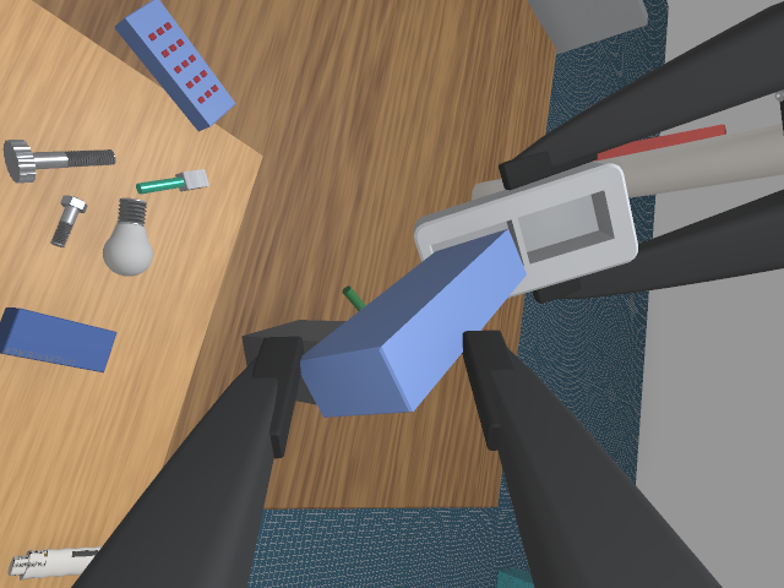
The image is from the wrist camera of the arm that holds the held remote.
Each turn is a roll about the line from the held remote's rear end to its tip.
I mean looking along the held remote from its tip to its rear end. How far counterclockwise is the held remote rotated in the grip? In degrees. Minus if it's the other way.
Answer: -28
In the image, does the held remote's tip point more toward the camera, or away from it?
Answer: Away
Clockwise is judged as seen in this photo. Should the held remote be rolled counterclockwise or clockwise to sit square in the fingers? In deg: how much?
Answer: 28° clockwise
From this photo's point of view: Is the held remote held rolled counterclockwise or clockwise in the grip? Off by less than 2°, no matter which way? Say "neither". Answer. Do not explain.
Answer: Counterclockwise
